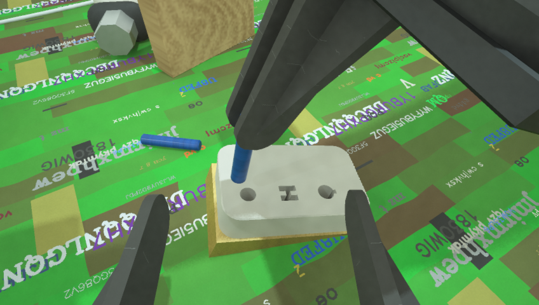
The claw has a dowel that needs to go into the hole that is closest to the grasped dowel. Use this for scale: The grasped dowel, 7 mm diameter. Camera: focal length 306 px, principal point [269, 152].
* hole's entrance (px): [248, 194]
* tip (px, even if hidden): [238, 177]
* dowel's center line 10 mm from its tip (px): [240, 164]
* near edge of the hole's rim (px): [246, 201]
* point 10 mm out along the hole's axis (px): [251, 181]
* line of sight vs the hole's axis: 35.4°
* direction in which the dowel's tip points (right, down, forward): [-0.19, 0.63, 0.75]
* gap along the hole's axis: 8.6 mm
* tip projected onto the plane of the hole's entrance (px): [235, 189]
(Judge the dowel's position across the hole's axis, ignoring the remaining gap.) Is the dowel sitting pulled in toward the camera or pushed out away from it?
Pushed out away from the camera, 1.3 mm.
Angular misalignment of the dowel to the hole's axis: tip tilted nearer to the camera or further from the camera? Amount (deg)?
2.8° further
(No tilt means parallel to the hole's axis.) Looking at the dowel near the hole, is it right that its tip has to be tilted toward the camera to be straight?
Yes
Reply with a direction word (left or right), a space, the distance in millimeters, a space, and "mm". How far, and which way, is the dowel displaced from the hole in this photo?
left 5.9 mm
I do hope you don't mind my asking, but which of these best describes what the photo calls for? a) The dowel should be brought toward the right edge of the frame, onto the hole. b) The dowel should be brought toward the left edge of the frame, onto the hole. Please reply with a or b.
a
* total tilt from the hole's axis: 2.8°
